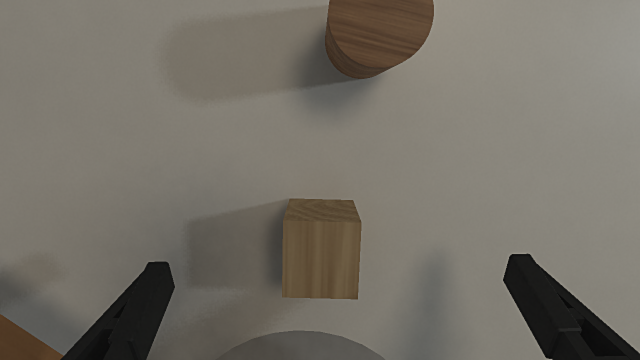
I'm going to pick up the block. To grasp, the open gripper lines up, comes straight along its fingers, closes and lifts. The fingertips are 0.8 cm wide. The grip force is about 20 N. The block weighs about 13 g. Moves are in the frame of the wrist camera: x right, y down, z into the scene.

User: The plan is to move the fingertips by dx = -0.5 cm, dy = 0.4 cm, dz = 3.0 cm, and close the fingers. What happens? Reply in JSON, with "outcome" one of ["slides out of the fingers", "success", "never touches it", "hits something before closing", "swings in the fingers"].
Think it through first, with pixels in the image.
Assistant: Open fingertips: (187, 267) and (456, 261)
Their height above the table: 1.7 cm
Way in: clear.
The fingers overlap it by 1.7 cm from their tips.
Width at the pads: 2.5 cm
Once gripped, the pads press on it head-on.
Weight: about 13 g
Center of mass: (320, 244)
The pads can hold that.
Answer: {"outcome": "success"}

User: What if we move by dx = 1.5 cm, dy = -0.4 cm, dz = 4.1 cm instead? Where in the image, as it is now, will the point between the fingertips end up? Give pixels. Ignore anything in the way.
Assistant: (372, 237)

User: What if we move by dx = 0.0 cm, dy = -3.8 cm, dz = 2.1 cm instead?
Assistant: (336, 150)

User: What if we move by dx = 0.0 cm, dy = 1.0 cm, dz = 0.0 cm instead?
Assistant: (339, 303)

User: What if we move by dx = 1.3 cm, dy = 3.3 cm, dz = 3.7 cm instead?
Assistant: (368, 334)

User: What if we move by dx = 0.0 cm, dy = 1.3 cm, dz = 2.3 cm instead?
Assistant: (336, 293)

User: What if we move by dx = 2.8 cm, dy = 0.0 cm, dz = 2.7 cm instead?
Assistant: (411, 254)
